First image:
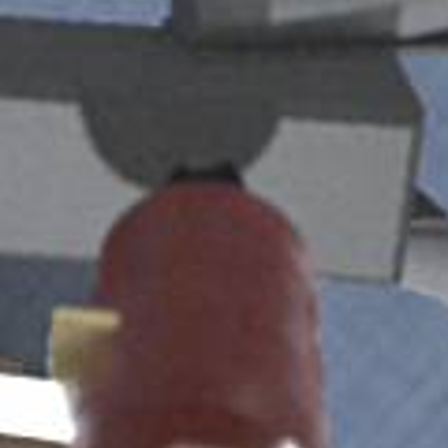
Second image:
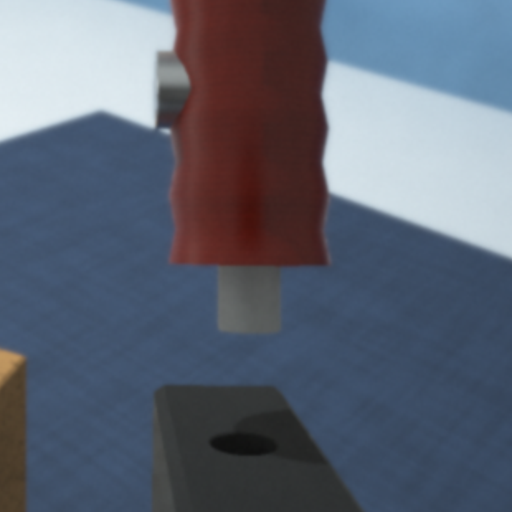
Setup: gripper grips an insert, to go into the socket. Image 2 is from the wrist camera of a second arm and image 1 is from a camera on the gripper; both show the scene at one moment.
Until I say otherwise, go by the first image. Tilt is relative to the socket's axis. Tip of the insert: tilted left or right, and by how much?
Right by 6°

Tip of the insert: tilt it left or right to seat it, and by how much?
Left by 6°

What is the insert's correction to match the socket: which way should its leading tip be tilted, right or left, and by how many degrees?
Left, 6 degrees

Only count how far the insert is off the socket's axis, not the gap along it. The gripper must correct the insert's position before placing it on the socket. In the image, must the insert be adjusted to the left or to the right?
To the right

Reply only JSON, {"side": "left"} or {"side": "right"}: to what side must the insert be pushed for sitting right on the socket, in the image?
{"side": "right"}

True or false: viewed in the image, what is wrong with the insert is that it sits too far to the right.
False

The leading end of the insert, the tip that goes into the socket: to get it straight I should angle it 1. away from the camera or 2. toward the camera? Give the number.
2

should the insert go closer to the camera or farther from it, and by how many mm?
farther from the camera, 0.8 mm

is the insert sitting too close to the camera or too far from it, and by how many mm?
too close to the camera, 0.8 mm
